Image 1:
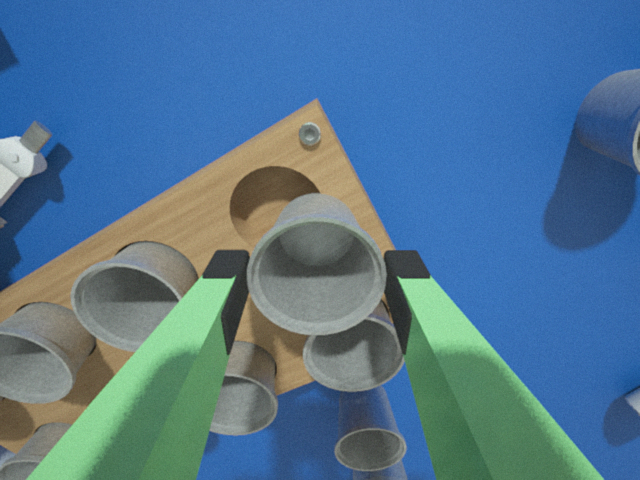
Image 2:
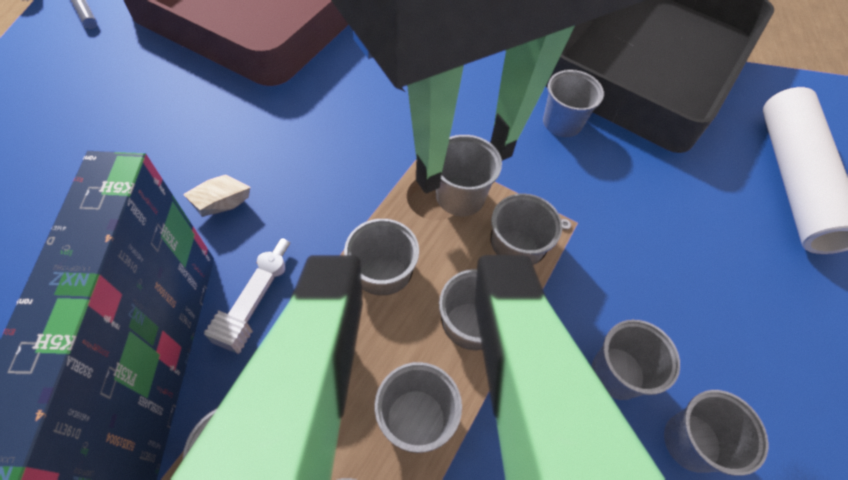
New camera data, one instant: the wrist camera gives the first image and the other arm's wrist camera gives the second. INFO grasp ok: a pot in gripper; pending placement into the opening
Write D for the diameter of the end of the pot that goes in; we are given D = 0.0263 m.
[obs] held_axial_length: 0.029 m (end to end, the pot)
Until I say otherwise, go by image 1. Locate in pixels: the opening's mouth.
(277, 213)
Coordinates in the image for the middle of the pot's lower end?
(316, 232)
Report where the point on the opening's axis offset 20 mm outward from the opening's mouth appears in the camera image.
(269, 242)
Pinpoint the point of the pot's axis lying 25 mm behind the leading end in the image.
(316, 273)
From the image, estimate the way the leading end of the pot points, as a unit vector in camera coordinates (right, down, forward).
[-0.01, -0.44, 0.90]
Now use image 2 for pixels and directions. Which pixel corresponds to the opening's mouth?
(434, 196)
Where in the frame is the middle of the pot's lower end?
(460, 196)
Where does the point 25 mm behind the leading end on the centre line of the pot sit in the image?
(466, 166)
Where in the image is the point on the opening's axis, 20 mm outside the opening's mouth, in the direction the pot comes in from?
(437, 173)
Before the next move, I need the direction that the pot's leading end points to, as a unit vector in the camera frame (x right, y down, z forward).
[-0.04, 0.52, 0.85]
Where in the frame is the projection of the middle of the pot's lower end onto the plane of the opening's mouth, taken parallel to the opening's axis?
(460, 196)
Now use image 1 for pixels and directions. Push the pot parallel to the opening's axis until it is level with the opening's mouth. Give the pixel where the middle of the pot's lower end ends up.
(316, 231)
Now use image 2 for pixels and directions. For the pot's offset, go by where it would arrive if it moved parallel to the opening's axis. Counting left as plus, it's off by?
-13.7 mm
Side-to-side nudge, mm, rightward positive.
-13.7 mm
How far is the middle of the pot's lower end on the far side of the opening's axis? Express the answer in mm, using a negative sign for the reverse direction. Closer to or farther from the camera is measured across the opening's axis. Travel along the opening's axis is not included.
2.5
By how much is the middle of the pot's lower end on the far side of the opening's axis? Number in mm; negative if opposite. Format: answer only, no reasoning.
2.5
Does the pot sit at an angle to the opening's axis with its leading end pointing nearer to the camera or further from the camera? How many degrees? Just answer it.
nearer, 0.9°
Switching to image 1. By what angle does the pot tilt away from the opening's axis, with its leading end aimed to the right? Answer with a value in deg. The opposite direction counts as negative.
0.0
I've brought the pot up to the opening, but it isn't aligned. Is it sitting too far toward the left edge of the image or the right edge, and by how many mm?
The right edge, 13.2 mm
